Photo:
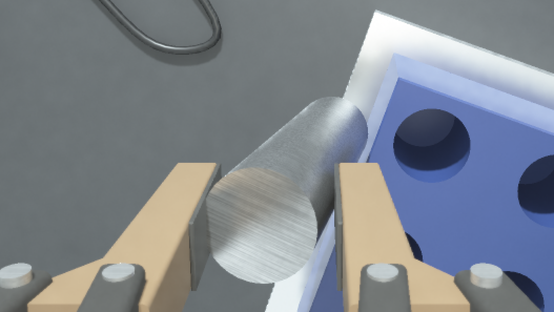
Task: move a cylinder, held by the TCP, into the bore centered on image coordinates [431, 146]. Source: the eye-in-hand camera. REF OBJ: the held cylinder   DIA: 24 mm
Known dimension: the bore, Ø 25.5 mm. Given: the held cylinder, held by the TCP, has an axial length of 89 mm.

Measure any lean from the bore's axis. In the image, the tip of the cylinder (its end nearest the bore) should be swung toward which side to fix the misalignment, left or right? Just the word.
left
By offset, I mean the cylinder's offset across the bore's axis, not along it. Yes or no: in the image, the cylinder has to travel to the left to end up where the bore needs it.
No
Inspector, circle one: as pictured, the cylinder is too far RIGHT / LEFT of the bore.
Left
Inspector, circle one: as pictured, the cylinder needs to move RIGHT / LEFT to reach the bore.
Right
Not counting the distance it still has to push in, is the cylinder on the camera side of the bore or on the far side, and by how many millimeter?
On the camera side, 5.8 mm.
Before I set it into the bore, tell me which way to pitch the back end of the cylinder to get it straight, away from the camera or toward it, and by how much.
Away from the camera by 2°
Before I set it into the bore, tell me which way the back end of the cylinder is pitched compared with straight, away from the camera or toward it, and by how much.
Toward the camera by 2°
